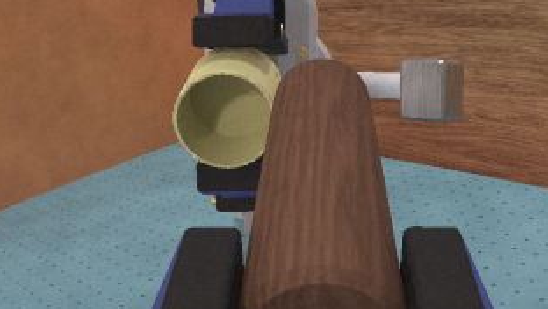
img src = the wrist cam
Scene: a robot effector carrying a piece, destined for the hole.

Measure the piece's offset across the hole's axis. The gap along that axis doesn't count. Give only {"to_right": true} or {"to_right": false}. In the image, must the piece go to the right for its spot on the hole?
{"to_right": false}
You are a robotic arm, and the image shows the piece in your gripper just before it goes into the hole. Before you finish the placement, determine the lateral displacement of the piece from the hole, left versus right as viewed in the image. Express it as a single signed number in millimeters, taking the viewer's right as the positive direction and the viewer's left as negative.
+28 mm
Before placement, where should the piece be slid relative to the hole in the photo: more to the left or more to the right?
It should be slid more to the left.
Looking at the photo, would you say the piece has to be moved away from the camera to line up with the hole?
Yes
